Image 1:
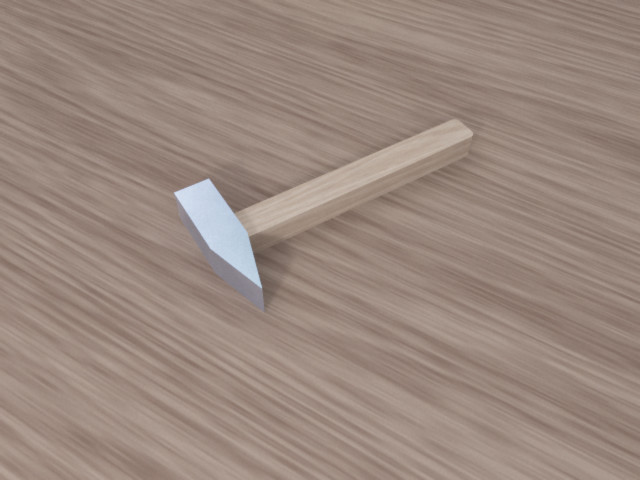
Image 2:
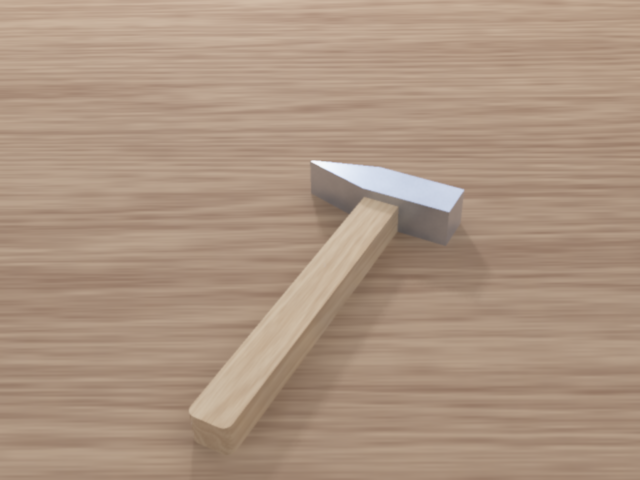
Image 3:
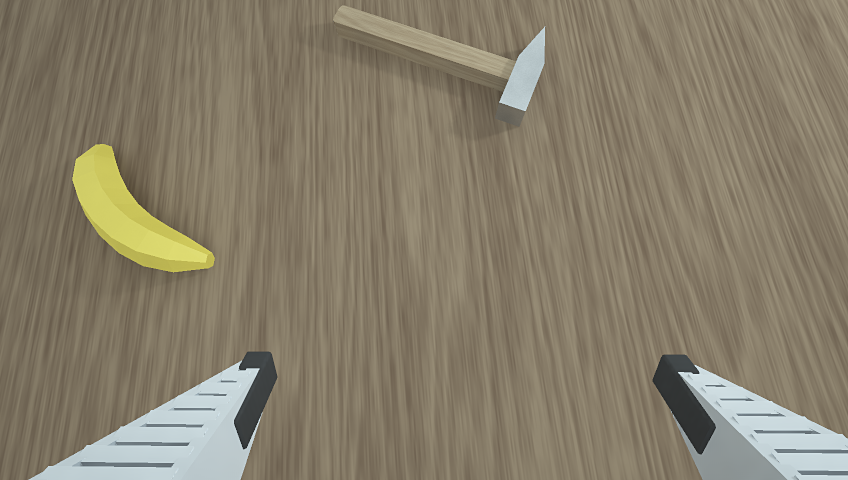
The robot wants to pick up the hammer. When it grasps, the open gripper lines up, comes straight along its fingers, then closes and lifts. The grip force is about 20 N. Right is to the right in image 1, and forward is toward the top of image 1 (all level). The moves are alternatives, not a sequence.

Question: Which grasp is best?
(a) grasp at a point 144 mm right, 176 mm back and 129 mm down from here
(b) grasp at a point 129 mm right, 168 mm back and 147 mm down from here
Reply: (b)
